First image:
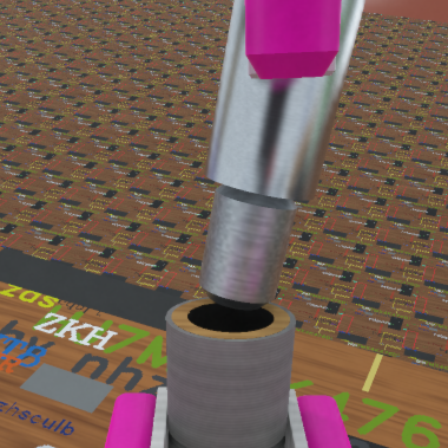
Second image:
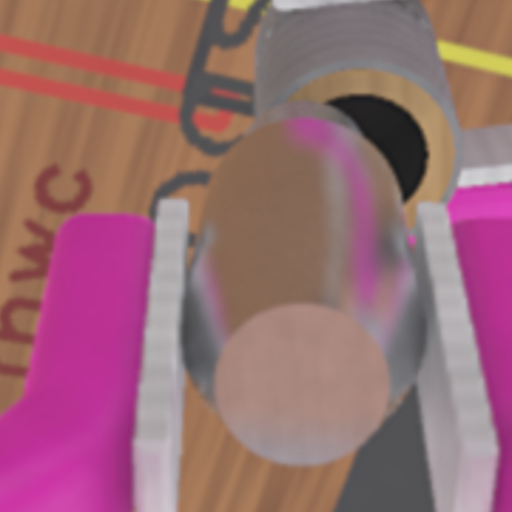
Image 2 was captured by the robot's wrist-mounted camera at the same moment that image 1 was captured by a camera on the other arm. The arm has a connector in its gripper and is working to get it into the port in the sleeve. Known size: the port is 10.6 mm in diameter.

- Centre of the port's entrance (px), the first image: (230, 316)
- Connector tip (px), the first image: (234, 300)
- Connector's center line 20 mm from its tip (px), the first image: (271, 129)
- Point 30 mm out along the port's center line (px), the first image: (241, 25)
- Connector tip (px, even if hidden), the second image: (302, 160)
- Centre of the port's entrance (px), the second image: (358, 158)
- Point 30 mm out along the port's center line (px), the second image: (385, 374)
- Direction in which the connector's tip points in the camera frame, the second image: [0.05, -0.33, 0.94]
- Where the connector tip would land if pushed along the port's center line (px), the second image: (302, 156)
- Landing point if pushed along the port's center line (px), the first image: (234, 305)

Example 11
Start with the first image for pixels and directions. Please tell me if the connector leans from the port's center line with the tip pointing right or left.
Left

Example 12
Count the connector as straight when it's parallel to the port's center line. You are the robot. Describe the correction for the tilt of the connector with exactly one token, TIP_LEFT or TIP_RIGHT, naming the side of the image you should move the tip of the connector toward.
TIP_RIGHT

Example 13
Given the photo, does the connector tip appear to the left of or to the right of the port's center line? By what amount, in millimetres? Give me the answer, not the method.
Right, 0.4 mm

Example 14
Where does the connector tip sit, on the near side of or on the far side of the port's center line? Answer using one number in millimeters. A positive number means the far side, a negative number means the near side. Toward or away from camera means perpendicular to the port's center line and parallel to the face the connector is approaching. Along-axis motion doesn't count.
4.2

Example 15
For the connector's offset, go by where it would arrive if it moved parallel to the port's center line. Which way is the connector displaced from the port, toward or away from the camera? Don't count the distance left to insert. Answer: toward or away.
away

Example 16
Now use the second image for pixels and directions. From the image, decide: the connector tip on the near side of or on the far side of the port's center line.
Near side

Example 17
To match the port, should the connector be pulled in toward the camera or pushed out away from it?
Pushed out
